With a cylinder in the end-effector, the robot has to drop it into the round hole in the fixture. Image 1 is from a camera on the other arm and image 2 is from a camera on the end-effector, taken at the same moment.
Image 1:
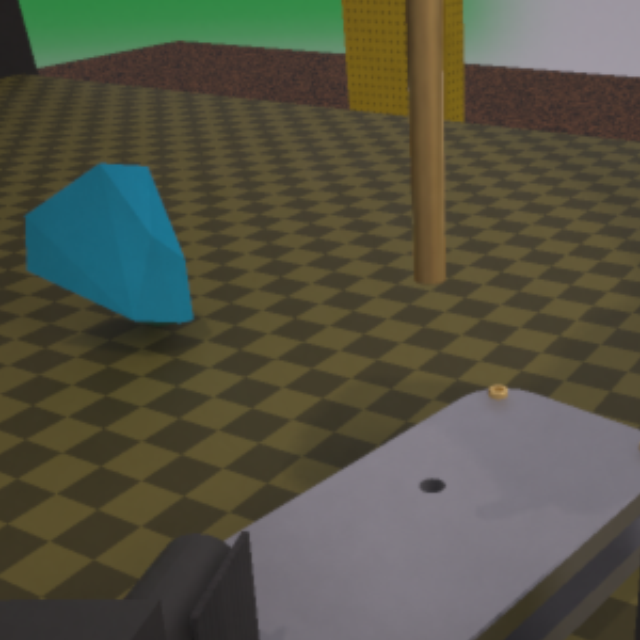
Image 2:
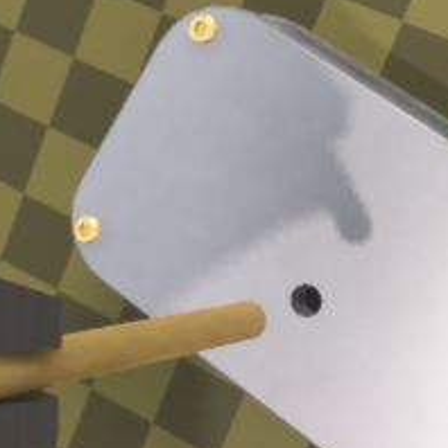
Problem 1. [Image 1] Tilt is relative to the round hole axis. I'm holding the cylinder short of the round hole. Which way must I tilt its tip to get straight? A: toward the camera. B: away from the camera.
B
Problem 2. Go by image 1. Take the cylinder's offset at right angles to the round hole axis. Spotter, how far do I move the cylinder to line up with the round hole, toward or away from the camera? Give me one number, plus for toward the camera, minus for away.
-8 mm
